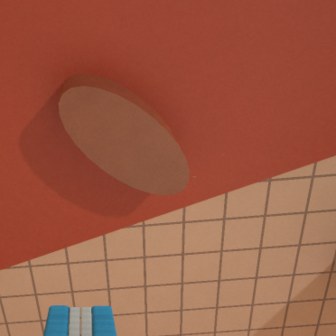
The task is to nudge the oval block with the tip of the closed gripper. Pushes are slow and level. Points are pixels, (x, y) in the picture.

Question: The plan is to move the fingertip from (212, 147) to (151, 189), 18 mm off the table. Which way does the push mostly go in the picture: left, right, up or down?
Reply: left

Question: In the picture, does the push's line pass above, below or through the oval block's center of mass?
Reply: Below it

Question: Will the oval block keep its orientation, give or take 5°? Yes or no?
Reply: No
